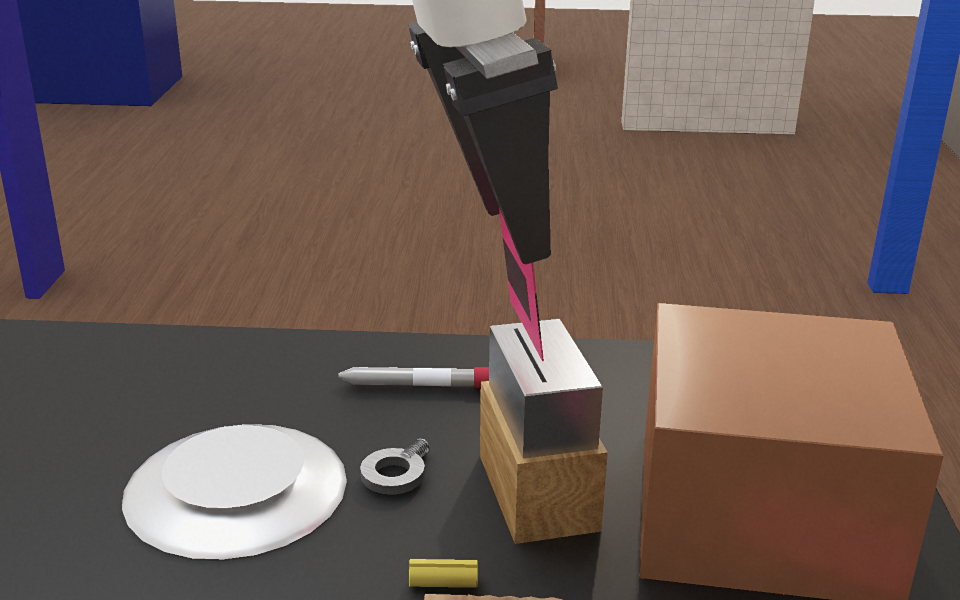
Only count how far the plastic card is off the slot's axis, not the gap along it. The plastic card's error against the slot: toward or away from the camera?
Toward
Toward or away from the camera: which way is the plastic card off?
Toward the camera
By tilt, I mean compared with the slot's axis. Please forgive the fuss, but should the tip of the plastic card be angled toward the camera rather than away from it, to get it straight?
Yes
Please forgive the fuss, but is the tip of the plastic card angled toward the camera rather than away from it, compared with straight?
No
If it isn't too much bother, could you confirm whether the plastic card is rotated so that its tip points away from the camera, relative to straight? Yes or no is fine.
Yes
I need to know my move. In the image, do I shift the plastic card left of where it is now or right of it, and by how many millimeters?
Right of it, 1.9 mm
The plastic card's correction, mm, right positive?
1.9 mm
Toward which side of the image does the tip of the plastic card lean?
Right
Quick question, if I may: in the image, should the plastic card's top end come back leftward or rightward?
It should come back 7° rightward.
